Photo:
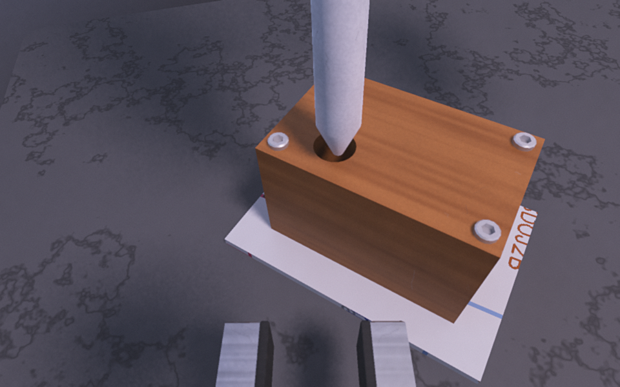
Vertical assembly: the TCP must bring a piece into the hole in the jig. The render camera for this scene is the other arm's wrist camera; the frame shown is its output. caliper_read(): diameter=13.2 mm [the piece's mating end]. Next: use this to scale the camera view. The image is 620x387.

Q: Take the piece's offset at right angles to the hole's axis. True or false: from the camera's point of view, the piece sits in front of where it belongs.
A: True
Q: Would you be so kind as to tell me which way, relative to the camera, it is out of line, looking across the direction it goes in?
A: Toward the camera
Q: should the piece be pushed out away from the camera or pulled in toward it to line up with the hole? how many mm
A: pushed out away from the camera, 5 mm
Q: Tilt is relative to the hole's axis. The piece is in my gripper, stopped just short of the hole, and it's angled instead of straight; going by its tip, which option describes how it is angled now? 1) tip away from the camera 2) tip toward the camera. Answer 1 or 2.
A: 2
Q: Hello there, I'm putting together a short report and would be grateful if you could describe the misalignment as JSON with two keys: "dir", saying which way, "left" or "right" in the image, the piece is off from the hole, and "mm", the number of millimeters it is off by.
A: {"dir": "right", "mm": 1}
